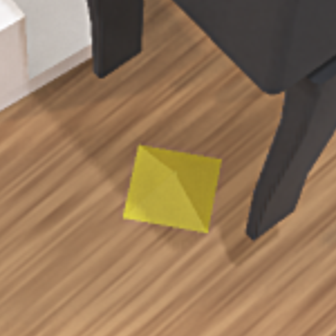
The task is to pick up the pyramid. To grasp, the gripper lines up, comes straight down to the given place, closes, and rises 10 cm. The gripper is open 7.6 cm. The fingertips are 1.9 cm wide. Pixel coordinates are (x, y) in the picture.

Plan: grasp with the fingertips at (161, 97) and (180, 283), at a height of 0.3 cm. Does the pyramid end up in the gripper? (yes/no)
no
